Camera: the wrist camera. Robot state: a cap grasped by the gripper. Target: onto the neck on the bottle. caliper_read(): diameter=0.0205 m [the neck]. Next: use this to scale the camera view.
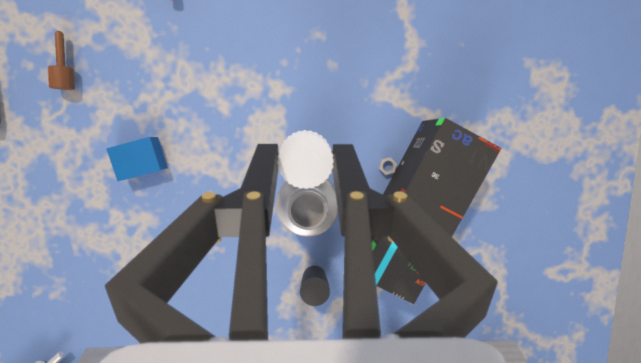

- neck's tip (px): [307, 210]
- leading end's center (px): [305, 156]
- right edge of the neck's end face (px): [326, 210]
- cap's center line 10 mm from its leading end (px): [305, 161]
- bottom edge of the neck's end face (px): [307, 229]
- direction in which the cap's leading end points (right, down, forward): [-0.04, -0.27, 0.96]
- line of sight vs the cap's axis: 12°
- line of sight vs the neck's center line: 11°
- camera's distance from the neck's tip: 18.9 cm
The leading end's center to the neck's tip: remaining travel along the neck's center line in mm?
Can't tell exactly from nearly end-on: about 0 to 17 mm. A look from the side would help.
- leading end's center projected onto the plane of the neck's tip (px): [305, 155]
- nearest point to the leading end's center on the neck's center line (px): [307, 213]
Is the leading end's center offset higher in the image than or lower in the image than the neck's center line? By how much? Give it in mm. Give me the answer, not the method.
higher, 27.7 mm
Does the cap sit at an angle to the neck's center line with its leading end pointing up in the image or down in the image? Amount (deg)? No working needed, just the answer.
up, 9°
